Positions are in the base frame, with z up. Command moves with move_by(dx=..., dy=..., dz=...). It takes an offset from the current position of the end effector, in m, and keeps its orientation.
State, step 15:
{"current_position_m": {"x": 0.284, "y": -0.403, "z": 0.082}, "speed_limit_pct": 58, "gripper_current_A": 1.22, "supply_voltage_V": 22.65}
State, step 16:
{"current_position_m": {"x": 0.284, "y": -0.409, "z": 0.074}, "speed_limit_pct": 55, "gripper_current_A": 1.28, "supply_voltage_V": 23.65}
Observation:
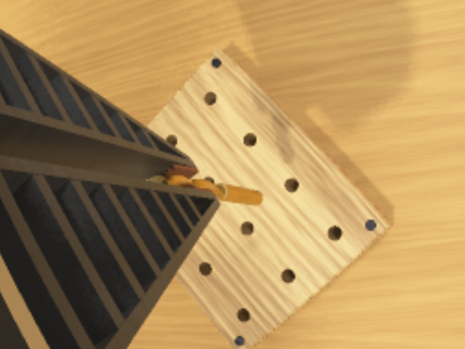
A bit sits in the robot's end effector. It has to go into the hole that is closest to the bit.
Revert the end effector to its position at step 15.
move_by(dx=0.000, dy=0.006, dz=0.008)
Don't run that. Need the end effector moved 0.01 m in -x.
move_by(dx=-0.010, dy=0.000, dz=0.000)
